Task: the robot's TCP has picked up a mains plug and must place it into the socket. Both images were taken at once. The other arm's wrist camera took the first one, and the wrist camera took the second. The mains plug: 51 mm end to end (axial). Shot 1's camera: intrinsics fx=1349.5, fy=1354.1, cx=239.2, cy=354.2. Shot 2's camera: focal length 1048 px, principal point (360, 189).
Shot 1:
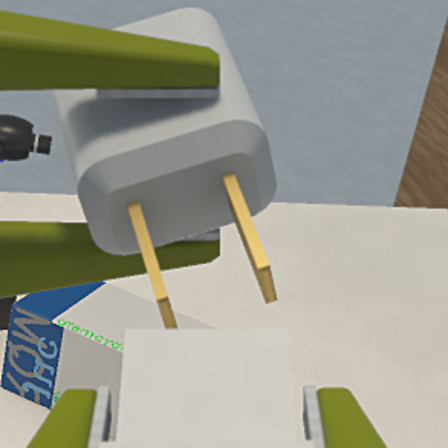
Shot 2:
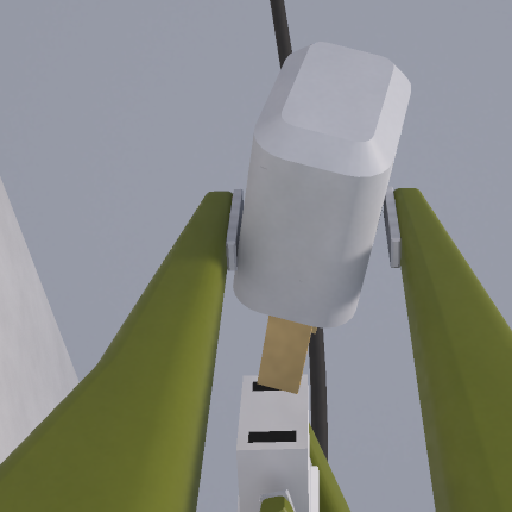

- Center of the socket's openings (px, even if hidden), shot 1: (207, 366)
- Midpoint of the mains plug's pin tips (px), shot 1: (218, 302)
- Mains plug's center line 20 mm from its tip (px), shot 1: (181, 197)
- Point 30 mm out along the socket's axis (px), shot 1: (207, 227)
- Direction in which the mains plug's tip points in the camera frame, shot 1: [0.25, 0.71, -0.66]
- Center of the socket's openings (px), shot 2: (273, 410)
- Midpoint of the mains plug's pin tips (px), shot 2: (287, 356)
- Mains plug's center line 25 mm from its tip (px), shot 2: (310, 238)
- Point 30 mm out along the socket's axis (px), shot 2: (266, 244)
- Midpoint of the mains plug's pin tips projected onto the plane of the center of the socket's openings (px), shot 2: (289, 404)
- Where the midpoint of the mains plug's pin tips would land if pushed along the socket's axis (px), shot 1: (219, 349)
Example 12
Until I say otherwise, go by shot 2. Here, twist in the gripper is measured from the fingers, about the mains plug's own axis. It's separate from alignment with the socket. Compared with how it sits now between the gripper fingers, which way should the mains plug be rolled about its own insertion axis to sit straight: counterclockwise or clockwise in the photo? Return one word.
counterclockwise
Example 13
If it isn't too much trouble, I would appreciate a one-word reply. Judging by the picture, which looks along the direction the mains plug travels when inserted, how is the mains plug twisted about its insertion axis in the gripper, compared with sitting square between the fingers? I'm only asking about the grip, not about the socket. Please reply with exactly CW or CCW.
CW
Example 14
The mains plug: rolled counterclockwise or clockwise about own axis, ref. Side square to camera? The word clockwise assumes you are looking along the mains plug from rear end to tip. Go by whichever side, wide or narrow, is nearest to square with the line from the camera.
Clockwise
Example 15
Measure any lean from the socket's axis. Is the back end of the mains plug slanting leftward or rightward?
It slants rightward.
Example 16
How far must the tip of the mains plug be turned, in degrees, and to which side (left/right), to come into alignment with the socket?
8.6 degrees, right
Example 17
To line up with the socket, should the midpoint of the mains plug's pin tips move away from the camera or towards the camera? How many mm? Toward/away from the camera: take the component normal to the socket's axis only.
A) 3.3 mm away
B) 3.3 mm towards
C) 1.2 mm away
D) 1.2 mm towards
D
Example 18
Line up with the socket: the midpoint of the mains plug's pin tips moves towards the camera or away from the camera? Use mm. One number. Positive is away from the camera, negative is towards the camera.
-1.2
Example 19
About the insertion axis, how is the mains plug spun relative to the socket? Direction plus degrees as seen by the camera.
CW 11.7°
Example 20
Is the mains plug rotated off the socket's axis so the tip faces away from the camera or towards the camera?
Away
